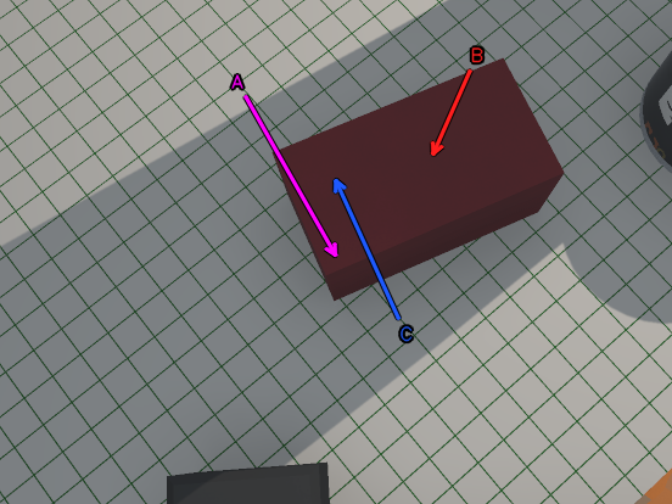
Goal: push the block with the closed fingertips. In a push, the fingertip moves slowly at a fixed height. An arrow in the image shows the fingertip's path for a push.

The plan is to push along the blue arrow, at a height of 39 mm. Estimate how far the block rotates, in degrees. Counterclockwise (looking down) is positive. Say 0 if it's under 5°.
-40
